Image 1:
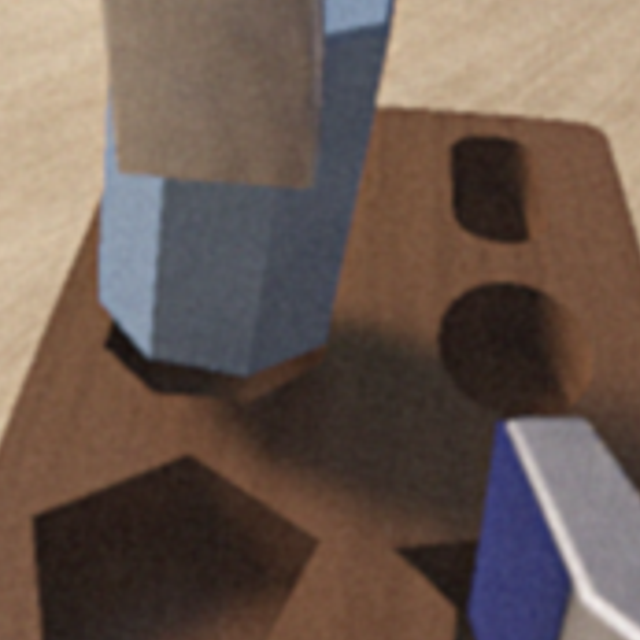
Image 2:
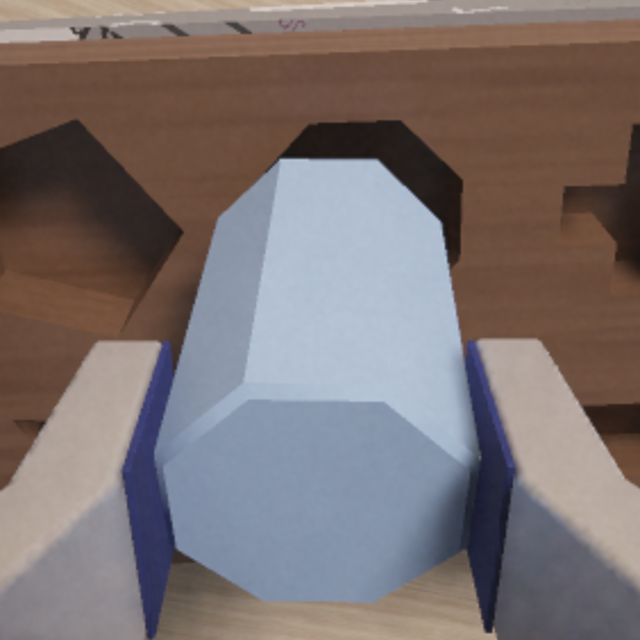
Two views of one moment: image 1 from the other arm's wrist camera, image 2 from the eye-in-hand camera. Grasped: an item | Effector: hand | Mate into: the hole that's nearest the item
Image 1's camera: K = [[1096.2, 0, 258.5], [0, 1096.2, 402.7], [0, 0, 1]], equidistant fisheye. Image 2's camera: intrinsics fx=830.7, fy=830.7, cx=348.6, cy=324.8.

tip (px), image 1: [219, 296]
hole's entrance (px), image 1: [217, 325]
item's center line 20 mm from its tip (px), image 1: [232, 192]
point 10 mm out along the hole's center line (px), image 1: [216, 276]
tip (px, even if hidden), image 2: [329, 255]
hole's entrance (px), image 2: [357, 225]
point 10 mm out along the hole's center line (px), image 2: [360, 247]
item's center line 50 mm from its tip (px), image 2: [318, 480]
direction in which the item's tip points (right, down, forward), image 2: [0.01, -0.59, 0.81]
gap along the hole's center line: 9.9 mm
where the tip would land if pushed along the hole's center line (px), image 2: [328, 232]
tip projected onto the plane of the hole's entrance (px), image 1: [221, 344]
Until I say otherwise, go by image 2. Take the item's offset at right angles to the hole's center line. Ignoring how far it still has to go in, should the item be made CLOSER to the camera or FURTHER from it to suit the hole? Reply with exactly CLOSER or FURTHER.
CLOSER
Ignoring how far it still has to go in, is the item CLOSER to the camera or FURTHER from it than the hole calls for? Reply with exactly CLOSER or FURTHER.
FURTHER
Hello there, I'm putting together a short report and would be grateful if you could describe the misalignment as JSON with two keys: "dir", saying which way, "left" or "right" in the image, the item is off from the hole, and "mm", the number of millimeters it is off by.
{"dir": "left", "mm": 5.1}
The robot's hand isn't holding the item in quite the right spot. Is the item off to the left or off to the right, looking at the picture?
It's off to the left.
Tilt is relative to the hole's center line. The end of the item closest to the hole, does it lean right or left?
It leans right.
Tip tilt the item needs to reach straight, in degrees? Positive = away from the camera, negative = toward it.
+8°
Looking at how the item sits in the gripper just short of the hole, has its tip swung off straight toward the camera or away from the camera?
Its tip has swung 8° toward the camera.
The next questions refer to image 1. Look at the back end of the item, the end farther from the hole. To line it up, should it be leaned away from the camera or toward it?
Away
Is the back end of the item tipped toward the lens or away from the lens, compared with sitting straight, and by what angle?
Toward the lens, 4°
